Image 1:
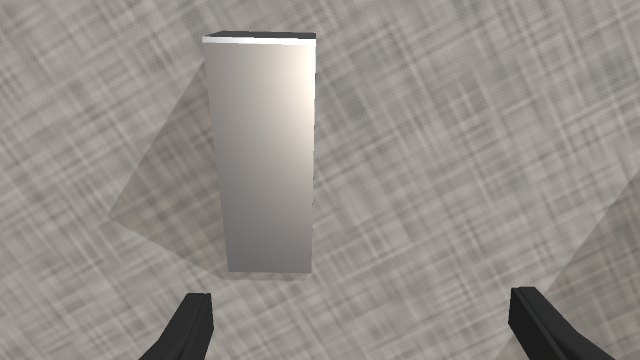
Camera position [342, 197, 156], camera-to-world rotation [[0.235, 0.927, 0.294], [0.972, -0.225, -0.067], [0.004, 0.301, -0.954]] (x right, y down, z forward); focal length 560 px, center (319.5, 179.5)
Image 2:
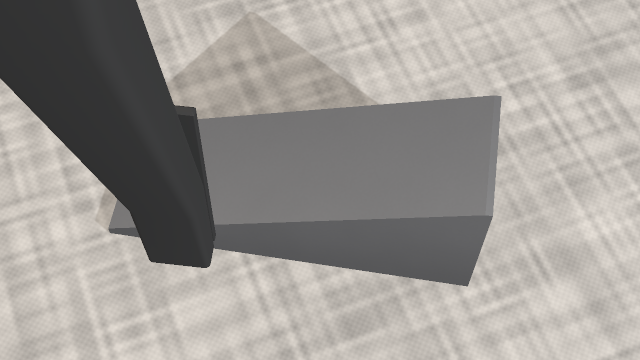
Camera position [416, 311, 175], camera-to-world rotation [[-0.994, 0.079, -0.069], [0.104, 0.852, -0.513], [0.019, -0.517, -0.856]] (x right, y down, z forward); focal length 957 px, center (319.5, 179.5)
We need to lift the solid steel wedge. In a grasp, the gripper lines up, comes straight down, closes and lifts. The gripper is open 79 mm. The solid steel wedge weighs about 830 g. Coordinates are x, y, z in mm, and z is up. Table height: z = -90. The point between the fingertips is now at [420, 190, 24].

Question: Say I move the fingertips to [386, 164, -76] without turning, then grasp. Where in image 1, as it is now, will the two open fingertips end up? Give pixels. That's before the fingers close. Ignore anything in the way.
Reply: [172, 131] and [359, 127]

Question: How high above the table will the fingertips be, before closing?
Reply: 14 mm

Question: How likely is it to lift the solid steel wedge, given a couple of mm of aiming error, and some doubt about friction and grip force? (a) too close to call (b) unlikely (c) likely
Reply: c

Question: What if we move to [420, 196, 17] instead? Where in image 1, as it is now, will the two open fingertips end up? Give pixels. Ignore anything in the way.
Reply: [236, 292] and [519, 287]

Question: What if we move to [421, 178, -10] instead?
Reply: [196, 268] and [438, 263]
